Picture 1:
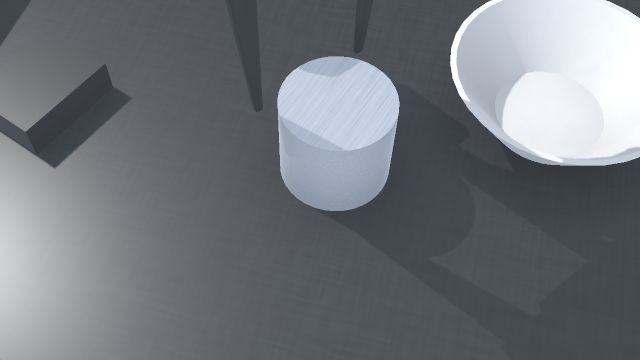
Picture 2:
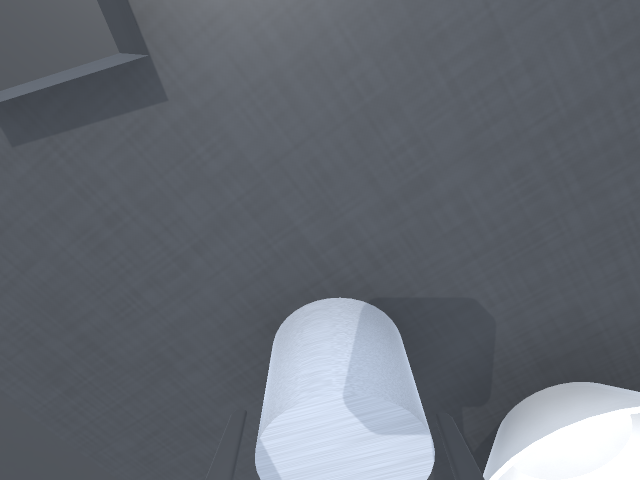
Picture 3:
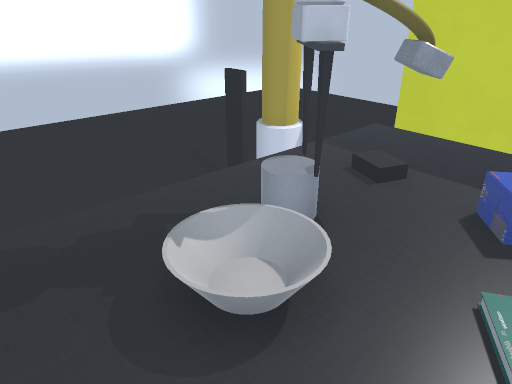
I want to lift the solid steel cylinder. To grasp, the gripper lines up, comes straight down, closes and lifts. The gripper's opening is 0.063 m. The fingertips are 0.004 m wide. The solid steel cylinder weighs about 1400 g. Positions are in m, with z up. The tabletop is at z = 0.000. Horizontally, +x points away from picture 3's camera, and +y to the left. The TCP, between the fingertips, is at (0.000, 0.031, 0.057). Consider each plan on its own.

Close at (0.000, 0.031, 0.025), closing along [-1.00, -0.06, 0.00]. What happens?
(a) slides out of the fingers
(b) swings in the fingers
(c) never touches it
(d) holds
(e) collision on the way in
a

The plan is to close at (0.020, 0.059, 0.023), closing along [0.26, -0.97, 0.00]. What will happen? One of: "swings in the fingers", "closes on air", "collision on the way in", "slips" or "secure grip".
slips

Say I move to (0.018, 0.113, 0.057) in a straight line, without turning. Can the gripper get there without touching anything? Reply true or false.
false
